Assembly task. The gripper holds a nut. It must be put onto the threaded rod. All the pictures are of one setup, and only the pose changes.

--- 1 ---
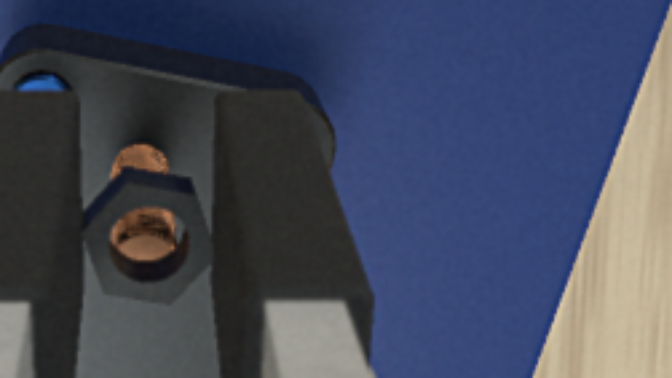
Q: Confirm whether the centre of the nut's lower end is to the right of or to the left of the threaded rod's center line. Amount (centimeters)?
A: right, 0.03 cm
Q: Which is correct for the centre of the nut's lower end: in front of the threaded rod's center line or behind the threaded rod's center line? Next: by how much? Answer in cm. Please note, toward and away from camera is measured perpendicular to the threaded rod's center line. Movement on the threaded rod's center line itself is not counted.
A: in front, 0.45 cm
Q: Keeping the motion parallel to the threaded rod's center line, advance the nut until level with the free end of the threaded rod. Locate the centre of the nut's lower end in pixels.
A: (145, 215)
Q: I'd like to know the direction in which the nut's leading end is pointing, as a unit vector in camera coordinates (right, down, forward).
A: [-0.08, -0.34, 0.94]

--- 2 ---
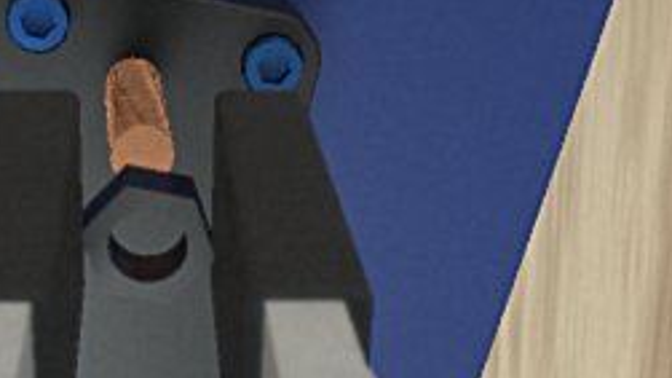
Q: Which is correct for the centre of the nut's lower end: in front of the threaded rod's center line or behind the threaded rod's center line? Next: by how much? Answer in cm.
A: behind, 0.21 cm
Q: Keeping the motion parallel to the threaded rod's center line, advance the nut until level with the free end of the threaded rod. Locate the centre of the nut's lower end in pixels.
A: (142, 179)
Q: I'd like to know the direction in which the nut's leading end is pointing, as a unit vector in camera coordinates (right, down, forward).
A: [-0.03, -0.42, 0.91]
